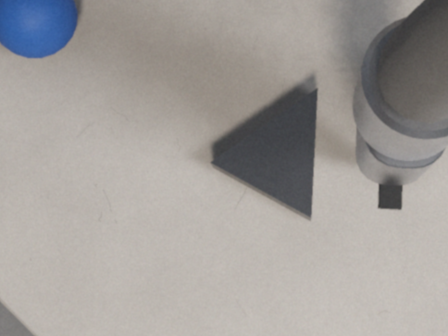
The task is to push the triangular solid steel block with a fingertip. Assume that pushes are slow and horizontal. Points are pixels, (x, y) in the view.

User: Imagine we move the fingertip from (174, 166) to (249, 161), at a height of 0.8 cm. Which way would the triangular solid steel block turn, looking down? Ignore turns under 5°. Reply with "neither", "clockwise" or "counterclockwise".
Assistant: neither
